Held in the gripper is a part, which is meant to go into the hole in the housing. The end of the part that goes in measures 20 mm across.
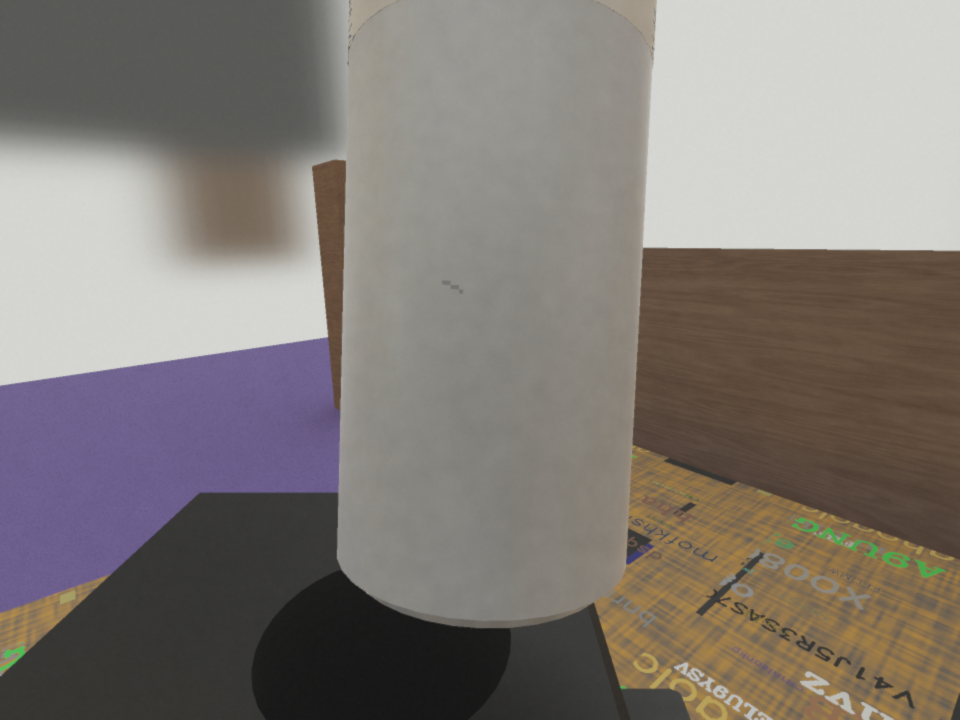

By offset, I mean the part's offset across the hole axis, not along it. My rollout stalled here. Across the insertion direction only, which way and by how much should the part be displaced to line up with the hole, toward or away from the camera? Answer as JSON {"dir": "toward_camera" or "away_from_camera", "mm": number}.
{"dir": "away_from_camera", "mm": 4.7}

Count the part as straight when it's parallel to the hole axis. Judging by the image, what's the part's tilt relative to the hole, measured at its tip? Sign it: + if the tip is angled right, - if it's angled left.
-3°

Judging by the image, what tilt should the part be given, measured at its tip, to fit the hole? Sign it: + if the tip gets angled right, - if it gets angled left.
3°

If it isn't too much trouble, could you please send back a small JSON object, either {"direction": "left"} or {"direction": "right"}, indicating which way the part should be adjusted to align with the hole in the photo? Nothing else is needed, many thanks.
{"direction": "left"}

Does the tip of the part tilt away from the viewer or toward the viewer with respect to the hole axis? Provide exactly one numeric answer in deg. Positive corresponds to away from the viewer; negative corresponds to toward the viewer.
-11

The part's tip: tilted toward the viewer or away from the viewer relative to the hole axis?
Toward
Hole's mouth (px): (386, 634)
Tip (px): (480, 555)
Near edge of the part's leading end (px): (501, 627)
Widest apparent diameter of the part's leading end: 256 px
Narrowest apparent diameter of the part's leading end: 116 px
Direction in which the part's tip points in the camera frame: [-0.04, 1.00, 0.05]

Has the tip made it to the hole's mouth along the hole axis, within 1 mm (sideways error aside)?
No
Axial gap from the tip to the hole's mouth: 10.3 mm
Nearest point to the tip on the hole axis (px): (381, 525)
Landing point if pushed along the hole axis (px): (480, 672)
